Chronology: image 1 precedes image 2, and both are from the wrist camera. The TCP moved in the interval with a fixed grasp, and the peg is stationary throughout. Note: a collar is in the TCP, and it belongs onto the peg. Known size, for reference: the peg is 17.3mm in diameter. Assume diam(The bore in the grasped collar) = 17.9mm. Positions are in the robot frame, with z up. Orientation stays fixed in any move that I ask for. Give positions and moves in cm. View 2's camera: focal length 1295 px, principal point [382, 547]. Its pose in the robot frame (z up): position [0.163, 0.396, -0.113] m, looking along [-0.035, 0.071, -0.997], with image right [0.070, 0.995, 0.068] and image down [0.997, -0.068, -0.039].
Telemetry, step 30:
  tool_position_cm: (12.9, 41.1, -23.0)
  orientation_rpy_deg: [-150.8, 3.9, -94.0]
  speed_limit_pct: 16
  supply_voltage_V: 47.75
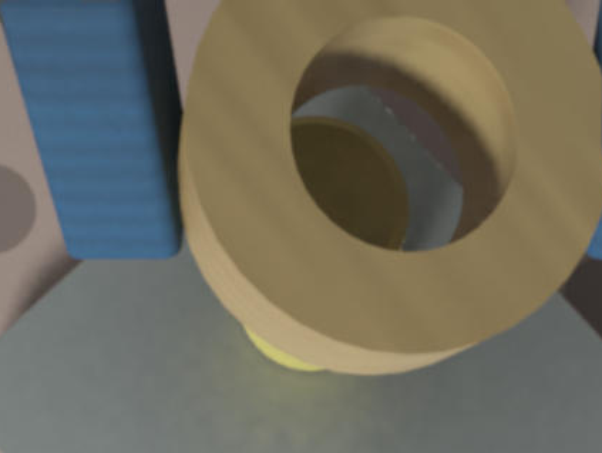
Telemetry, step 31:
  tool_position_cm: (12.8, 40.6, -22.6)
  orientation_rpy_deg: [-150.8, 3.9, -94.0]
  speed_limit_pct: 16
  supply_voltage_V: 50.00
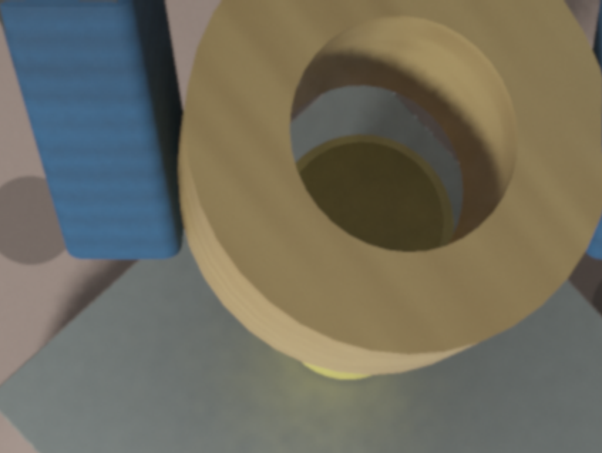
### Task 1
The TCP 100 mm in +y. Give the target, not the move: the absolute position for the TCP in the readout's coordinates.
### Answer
(12.8, 50.6, -22.6)
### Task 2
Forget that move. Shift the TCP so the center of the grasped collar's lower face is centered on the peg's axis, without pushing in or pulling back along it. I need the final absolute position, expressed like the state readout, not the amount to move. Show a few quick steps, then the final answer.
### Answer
Now at (12.8, 40.6, -22.6)
Move by (0.1, 0.0, 0.0)
x: 12.8 + 0.1 = 12.9
y: 40.6 + 0.0 = 40.6
z: -22.6 + 0.0 = -22.6
=> (12.9, 40.6, -22.6)
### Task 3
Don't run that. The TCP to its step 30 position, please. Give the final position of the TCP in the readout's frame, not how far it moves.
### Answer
(12.9, 41.1, -23.0)
